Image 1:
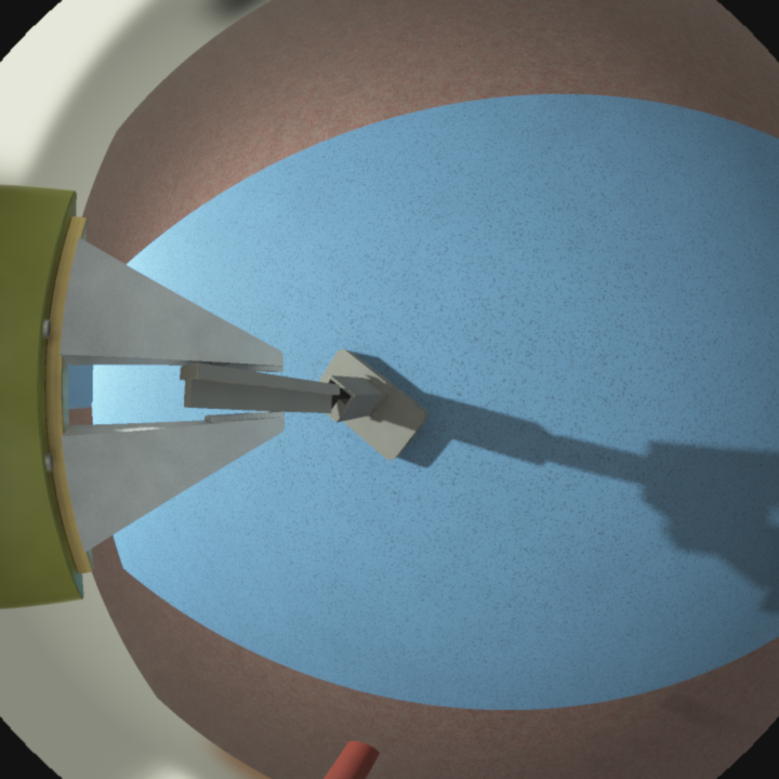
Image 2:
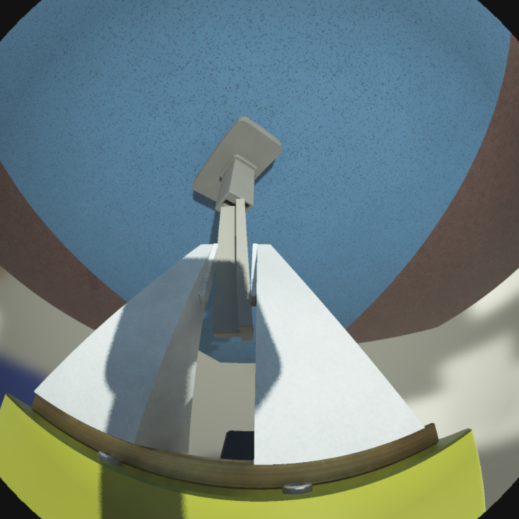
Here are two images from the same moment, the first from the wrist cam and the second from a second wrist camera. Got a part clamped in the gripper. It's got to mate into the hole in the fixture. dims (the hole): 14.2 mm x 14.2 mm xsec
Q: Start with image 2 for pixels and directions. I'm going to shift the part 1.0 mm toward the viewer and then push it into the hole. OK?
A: Not yet. That move goes the wrong way. Swing the part's rear end 3.5 degrees to the left and 8.4 degrees away from the viewer, pivoting on its leading end. Twist it 37.9 degrees clockwise, as seen from its rear end. Shift the part 1.0 mm away from the viewer. Then slide it straight in.
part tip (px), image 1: (328, 399)
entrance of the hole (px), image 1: (333, 398)
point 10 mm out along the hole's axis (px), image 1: (322, 399)
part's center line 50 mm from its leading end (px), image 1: (245, 391)
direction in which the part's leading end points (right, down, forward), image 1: [0.46, 0.08, 0.89]
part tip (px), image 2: (233, 208)
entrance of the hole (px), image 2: (233, 207)
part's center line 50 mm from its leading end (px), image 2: (232, 279)
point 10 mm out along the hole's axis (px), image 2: (232, 219)
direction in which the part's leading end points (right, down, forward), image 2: [-0.09, -0.74, 0.67]
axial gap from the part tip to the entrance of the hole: 2.7 mm
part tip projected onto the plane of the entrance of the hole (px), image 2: (233, 205)
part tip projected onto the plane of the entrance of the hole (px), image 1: (331, 399)

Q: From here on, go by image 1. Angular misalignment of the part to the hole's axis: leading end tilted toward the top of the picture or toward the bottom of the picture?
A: down
